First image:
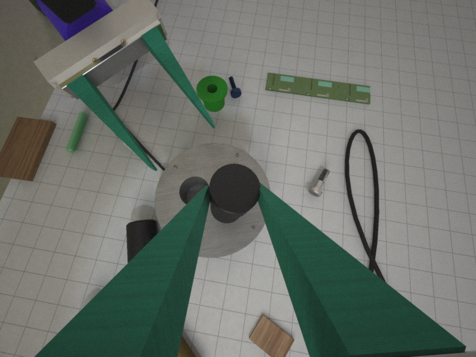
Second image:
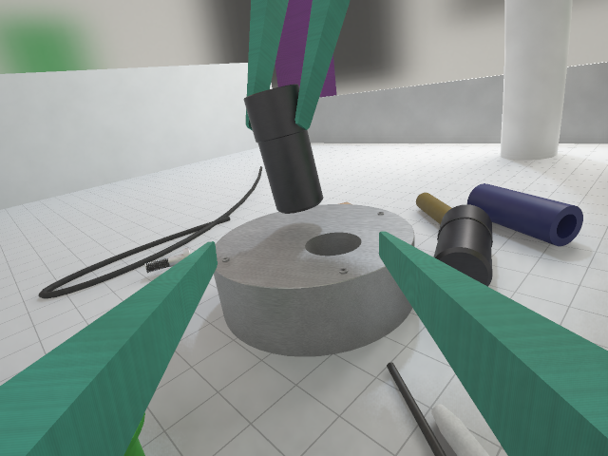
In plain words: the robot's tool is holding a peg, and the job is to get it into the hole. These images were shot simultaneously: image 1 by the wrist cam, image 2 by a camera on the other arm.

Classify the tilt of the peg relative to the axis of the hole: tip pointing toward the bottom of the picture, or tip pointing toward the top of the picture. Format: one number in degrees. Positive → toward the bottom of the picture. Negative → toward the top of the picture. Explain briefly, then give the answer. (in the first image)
Tip at (226, 207)
50 mm back along its center line: (232, 194)
If it were straight, that would be at (223, 197)
The difference has a component of 2.4 px toward the top of the picture
At about 1.39 px/mm, that's 2.4 / 1.39 = 1.7 mm
Its top leans asin(1.7 / 50) = 2° that way, so its tip points toward the bottom of the picture
=> 2
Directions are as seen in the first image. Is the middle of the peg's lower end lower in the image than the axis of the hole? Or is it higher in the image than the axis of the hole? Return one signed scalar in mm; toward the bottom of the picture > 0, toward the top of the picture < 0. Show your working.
Tip at (226, 207), hole at (194, 191)
Gap along the axis ≈ 12.8 mm
Pushed straight in, it lands at (227, 208)
Its miss has a component of 17.8 px toward the bottom of the picture
Scale that way ≈ 0.98 px/mm
Offset = 17.8 / 0.98 = 18.2 mm
=> 18.2
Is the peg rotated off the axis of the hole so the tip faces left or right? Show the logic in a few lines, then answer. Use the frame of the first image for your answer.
Tip at (226, 207)
50 mm back along its center line: (232, 194)
If it were straight, that would be at (223, 197)
The difference has a component of 8.5 px right
At about 1.41 px/mm, that's 8.5 / 1.41 = 6.0 mm
Its top leans asin(6.0 / 50) = 7° that way, so its tip points left
=> left
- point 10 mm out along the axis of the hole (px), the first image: (192, 188)
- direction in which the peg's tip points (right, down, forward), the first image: [-0.12, 0.30, 0.94]
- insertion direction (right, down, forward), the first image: [0.00, 0.27, 0.96]
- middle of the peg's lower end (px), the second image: (300, 206)
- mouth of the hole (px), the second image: (333, 243)
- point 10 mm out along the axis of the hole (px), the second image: (331, 226)
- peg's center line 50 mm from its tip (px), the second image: (279, 125)
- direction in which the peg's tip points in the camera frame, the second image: [0.24, 0.92, 0.31]
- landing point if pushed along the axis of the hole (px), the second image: (303, 225)
